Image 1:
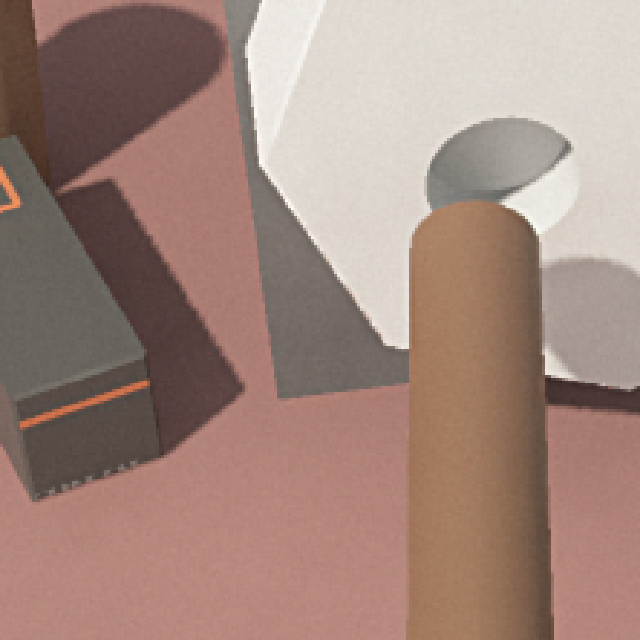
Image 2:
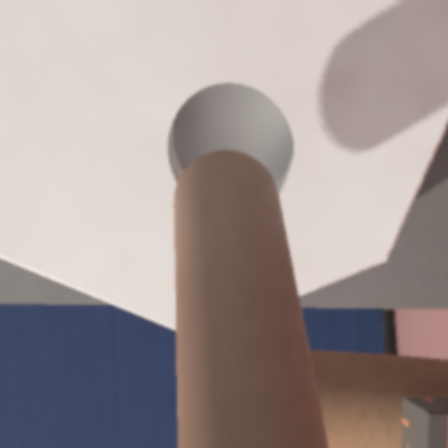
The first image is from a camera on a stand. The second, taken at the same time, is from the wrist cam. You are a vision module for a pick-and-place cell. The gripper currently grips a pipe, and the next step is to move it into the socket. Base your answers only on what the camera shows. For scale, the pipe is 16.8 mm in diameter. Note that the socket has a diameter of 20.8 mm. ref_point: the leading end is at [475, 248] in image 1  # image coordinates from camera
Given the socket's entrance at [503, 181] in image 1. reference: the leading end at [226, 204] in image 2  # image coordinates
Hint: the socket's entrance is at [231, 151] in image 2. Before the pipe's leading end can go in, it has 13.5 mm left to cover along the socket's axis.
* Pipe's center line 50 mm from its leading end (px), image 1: [479, 541]
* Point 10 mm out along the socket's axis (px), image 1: [513, 228]
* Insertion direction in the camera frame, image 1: [-0.17, -0.66, 0.73]
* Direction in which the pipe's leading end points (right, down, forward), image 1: [-0.05, -0.73, 0.68]
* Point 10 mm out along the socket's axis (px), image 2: [228, 164]
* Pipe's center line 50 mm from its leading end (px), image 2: [241, 341]
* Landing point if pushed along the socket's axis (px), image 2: [230, 185]
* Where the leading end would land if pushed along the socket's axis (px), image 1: [462, 185]
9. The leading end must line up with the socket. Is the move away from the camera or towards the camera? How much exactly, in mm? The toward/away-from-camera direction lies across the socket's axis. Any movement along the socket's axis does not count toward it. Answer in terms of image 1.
Away, 0.7 mm
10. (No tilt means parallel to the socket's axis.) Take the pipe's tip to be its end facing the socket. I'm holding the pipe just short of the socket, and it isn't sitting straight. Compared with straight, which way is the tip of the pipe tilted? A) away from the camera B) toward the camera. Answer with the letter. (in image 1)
B
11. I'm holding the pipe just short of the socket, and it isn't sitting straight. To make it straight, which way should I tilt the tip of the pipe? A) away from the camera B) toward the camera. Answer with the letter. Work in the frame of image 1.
A
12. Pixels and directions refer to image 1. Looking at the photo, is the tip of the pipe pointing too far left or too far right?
It's pointing too far right.
